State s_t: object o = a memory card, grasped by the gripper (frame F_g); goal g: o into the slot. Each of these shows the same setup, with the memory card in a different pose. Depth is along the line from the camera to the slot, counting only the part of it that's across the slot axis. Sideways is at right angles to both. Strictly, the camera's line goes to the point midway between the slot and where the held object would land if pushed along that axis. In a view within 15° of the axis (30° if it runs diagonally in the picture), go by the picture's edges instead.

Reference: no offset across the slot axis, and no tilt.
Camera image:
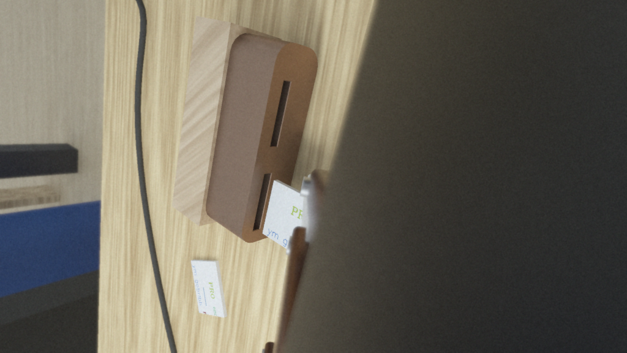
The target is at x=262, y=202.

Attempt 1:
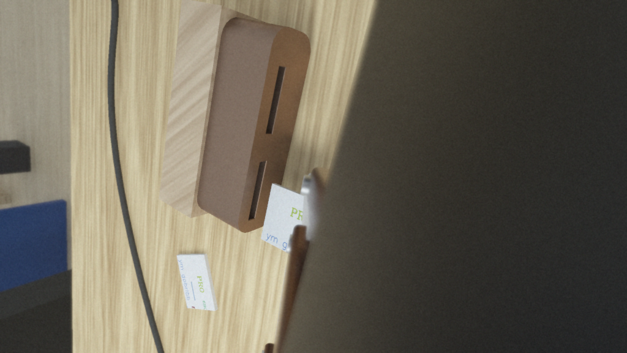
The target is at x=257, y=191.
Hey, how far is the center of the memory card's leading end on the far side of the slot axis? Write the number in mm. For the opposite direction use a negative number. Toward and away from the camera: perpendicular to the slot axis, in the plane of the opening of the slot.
3.8
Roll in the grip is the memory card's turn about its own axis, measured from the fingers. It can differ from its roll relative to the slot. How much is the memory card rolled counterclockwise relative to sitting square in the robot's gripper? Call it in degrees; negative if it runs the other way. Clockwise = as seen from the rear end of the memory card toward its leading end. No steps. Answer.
-5
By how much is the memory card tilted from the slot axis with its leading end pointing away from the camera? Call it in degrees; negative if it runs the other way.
5

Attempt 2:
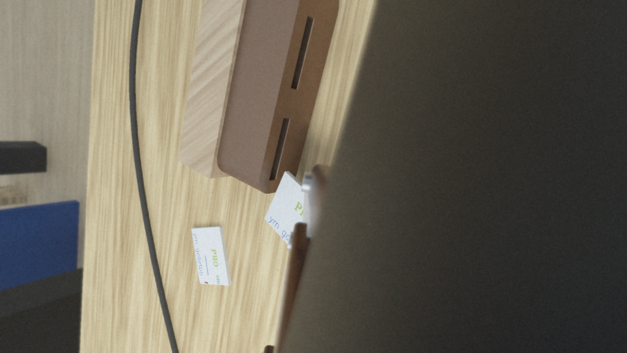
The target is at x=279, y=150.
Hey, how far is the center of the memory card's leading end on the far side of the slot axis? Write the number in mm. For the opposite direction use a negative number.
7.2
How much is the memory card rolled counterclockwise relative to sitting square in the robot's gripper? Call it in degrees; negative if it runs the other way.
-1
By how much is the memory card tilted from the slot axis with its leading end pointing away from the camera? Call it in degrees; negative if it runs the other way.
4

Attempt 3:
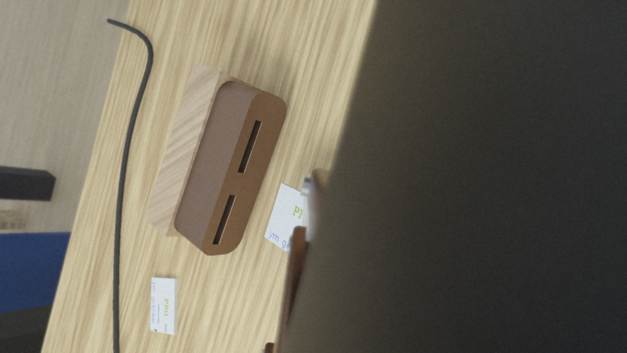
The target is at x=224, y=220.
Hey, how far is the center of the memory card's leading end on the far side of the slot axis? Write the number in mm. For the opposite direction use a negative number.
-9.5
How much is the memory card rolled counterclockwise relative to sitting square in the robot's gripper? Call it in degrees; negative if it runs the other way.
-11
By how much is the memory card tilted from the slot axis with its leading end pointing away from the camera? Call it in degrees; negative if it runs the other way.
9

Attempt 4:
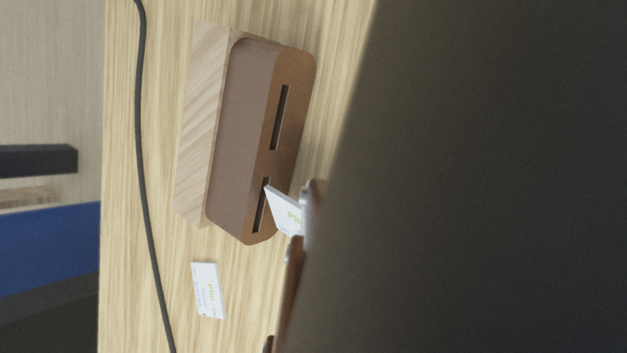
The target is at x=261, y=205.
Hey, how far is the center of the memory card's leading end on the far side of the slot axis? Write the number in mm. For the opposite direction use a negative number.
1.0
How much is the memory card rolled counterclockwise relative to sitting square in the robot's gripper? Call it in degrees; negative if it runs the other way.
32
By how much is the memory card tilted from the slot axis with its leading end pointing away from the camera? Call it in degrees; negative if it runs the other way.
4

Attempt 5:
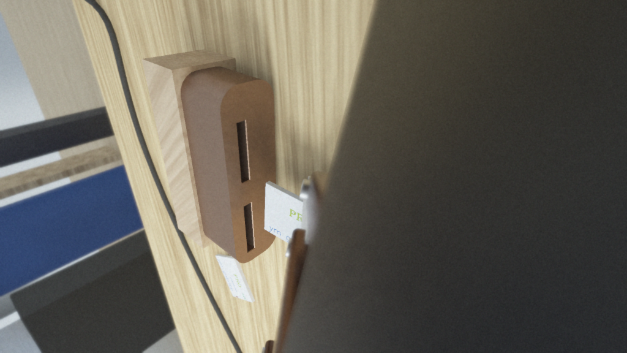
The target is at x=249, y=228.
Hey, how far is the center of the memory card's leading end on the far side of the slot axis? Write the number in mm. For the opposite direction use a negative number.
-11.9
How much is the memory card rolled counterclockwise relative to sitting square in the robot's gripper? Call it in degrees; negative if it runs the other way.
19
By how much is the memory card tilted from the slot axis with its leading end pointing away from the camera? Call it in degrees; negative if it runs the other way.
-9

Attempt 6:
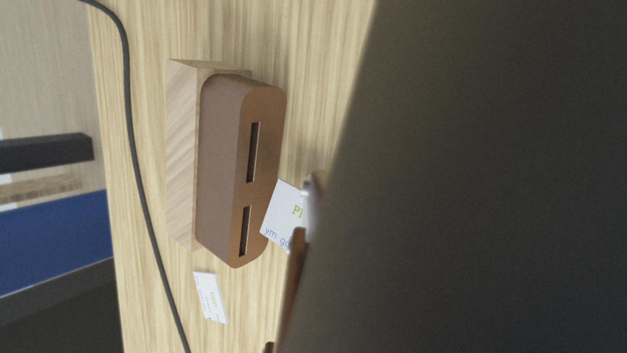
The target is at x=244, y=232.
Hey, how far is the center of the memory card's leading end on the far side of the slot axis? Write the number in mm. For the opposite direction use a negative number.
-10.3
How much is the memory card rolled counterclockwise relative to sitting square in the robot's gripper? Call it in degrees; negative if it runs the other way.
-9
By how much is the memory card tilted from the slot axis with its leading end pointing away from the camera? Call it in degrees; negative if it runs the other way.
0

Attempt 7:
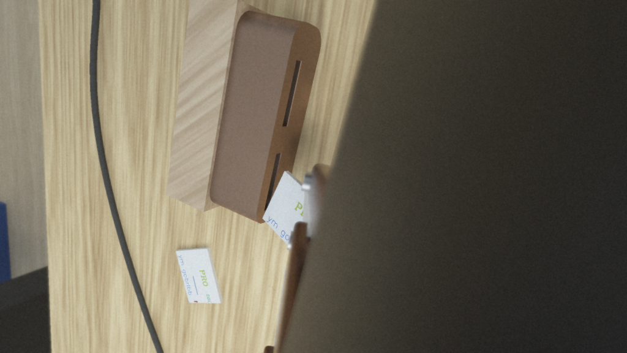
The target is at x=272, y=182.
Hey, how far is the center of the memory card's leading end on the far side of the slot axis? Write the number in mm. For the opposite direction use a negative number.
-3.3
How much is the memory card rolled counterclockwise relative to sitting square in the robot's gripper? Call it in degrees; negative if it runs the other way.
-2
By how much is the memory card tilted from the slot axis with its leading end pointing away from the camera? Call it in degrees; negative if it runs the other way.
9
